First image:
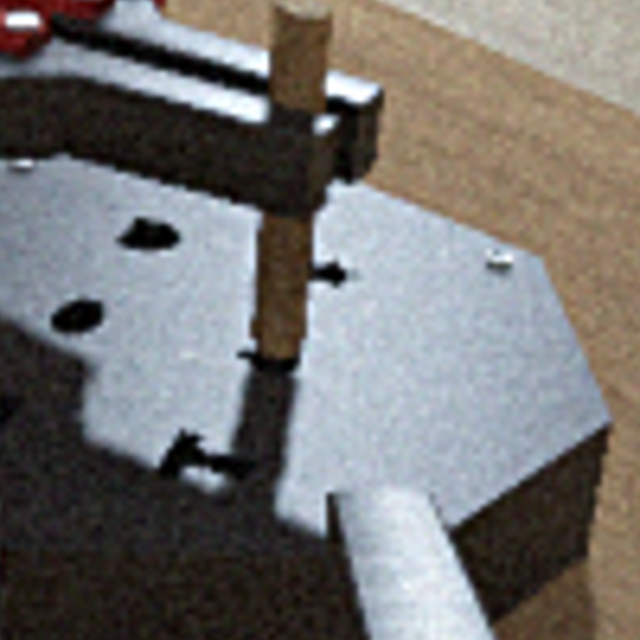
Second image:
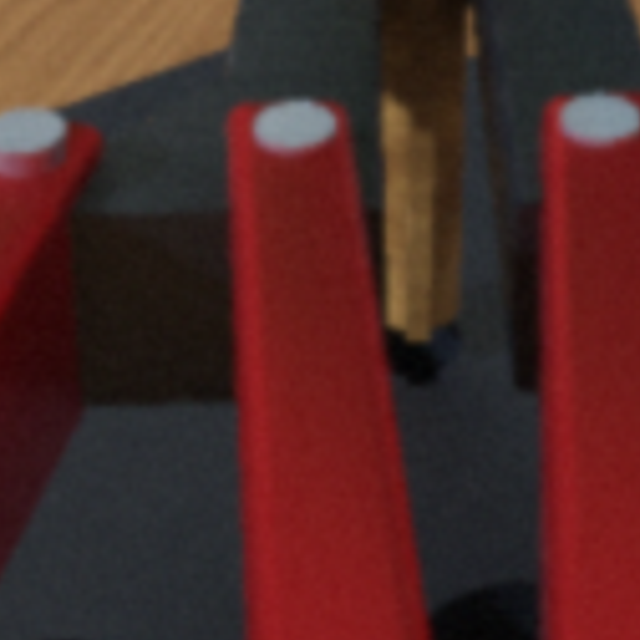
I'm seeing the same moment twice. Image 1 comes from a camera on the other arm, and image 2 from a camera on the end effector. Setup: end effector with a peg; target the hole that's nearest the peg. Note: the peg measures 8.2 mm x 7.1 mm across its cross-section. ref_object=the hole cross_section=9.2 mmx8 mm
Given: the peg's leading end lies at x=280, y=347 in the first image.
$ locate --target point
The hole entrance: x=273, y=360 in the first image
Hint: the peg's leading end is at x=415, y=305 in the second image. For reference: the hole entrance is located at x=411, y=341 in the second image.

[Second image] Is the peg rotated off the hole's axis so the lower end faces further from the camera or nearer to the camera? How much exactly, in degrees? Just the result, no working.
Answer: further, 1°
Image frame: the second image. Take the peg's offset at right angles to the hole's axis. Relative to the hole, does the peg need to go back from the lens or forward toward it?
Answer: Forward toward the lens, 1 mm.
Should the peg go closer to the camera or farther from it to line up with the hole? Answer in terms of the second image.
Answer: Closer
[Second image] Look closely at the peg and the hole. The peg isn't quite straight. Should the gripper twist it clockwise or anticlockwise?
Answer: anticlockwise
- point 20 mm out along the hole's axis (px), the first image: x=285, y=238
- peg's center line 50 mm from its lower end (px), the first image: x=305, y=27
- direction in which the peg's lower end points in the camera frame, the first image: [-0.05, 0.87, 0.48]
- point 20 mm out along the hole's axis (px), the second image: x=410, y=126
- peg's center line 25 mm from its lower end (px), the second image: x=421, y=33
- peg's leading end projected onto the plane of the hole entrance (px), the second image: x=415, y=332
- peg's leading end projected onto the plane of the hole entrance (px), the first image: x=278, y=363
